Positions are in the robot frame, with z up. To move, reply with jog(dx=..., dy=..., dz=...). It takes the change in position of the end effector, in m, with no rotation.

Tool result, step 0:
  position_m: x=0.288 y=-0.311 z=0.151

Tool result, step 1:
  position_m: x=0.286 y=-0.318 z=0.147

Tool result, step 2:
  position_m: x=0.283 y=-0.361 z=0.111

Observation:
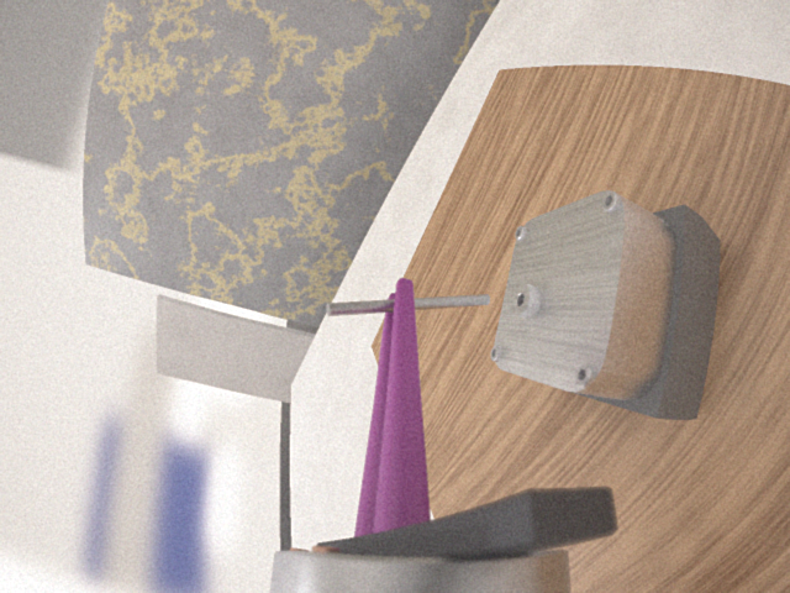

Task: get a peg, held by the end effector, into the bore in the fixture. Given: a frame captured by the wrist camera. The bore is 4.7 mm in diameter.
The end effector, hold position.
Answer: jog(dx=0.000, dy=0.000, dz=0.000)

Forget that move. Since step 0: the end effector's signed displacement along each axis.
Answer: x=-0.005 y=-0.050 z=-0.040
